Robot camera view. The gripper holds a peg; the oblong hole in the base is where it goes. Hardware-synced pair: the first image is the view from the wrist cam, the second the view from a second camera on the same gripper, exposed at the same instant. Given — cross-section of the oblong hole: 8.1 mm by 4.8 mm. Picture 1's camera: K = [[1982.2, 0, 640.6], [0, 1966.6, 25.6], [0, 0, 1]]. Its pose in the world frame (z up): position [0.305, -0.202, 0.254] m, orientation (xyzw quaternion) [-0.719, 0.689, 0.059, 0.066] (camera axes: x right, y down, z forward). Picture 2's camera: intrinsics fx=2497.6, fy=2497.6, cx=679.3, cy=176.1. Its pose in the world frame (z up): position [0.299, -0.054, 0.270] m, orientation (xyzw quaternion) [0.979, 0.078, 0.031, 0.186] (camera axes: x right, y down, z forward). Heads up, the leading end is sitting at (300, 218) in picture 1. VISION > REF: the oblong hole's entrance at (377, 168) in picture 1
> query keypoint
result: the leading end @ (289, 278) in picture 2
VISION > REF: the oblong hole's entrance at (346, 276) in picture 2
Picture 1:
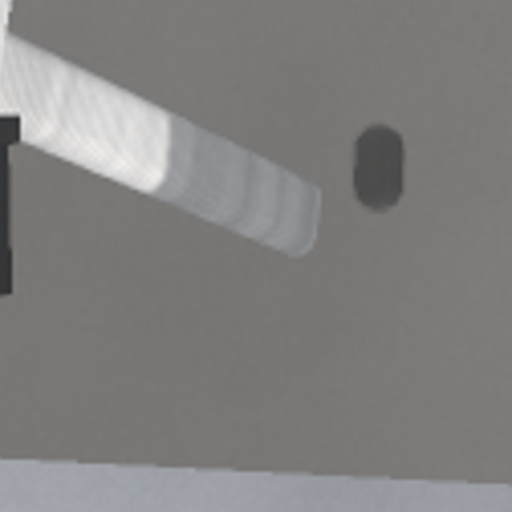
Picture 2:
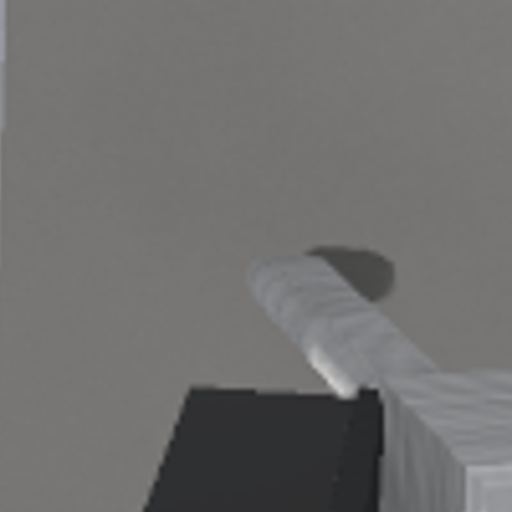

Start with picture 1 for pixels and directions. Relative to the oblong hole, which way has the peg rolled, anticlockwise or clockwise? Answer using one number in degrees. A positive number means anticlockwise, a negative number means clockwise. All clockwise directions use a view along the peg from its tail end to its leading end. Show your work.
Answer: Across its leading end, its midline runs from (295, 255) to (304, 181)
Matched to the oblong hole, that would run from (294, 255) to (306, 181)
So it's rolled about 3° anticlockwise
Answer: 3

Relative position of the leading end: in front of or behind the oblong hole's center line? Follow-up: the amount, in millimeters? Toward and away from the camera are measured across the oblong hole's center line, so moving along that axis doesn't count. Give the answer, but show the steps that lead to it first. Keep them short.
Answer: Picture 1: leading end at (300, 218), oblong hole at (377, 168)
Picture 2: leading end at (289, 278), oblong hole at (346, 276)
Let g be the gap along the axis, d the offset away from picture 1's camera, and s the offset downward in picture 1
s ≈ 3.1 mm
In picture 1 it looks 7.7 mm out along the axis: 0.31 g + 0.95 d - 0.02 s = 7.7
In picture 2 it looks 1.2 mm out along the axis: 0.42 g - 0.86 d + 0.31 s = 1.2
Solving: g = 10.4 mm, d = 4.8 mm
Answer: Behind, 4.8 mm

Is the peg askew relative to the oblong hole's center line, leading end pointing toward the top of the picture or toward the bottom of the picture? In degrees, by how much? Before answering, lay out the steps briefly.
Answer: Leading end at (300, 218)
30 mm back along its center line: (103, 127)
If it were straight, that would be at (164, 249)
The difference has a component of 133.2 px toward the top of the picture
At about 12.86 px/mm, that's 133.2 / 12.86 = 10.4 mm
Its tail end leans asin(10.4 / 30) = 20° that way, so its leading end points toward the bottom of the picture
Answer: Down, 20°

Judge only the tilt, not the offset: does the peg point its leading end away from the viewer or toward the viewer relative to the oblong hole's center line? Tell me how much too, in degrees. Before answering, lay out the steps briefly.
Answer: Leading end at (300, 218)
30 mm back along its center line: (103, 127)
If it were straight, that would be at (164, 249)
The difference has a component of 48.3 px away from the viewer
At about 12.18 px/mm, that's 48.3 / 12.18 = 4.0 mm
Its tail end leans asin(4.0 / 30) = 8° that way, so its leading end points toward the viewer
Answer: Toward, 8°

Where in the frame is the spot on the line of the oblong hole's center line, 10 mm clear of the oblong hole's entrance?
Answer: (343, 174)

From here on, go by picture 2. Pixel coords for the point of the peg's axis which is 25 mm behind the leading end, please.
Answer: (363, 355)

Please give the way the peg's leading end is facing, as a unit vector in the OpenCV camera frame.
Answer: [-0.36, -0.19, 0.91]

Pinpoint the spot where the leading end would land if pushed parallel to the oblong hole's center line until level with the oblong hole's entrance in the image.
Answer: (302, 229)

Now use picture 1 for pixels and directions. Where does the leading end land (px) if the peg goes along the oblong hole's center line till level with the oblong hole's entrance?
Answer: (337, 209)
